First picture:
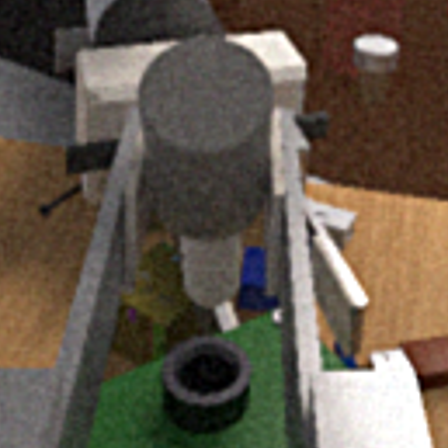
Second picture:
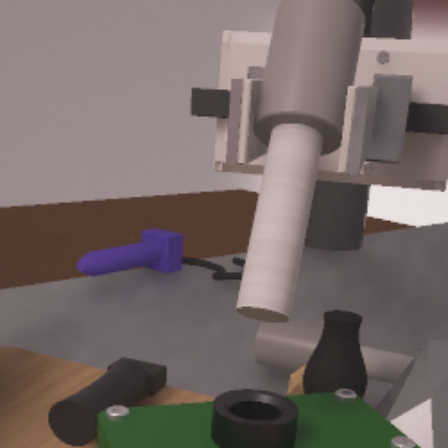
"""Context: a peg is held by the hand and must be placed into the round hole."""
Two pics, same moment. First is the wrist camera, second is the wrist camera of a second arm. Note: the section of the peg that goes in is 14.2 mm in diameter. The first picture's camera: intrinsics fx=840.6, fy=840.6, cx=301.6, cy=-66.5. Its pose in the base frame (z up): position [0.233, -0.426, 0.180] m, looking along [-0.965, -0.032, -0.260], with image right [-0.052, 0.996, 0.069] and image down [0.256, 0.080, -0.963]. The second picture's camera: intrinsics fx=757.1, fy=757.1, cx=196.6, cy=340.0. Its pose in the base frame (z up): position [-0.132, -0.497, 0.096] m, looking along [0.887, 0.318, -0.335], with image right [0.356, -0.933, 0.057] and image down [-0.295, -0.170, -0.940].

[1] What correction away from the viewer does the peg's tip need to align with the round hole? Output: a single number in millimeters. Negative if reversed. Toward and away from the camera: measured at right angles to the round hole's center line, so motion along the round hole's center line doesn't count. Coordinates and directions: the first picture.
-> -1
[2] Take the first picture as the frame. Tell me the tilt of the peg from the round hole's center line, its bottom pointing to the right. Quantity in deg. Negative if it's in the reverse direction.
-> 2
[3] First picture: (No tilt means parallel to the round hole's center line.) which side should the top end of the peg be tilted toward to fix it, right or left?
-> right
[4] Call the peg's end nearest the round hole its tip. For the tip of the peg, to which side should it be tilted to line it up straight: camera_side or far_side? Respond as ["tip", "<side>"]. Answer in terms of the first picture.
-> ["tip", "camera_side"]
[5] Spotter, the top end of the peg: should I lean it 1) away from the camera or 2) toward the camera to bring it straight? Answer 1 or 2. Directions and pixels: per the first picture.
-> 1
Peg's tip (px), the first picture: (212, 278)
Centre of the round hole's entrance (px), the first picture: (207, 368)
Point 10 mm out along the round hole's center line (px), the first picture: (208, 336)
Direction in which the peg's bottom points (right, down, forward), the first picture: [-0.07, 0.69, 0.72]
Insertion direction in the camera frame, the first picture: [-0.07, 0.96, 0.26]
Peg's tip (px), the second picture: (262, 314)
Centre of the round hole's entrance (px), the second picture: (255, 406)
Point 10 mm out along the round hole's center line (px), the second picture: (258, 372)
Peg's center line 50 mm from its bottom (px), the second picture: (296, 138)
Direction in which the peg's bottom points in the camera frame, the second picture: [-0.20, 0.96, -0.18]
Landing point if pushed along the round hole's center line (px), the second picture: (254, 408)
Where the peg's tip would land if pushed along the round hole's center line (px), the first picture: (208, 364)
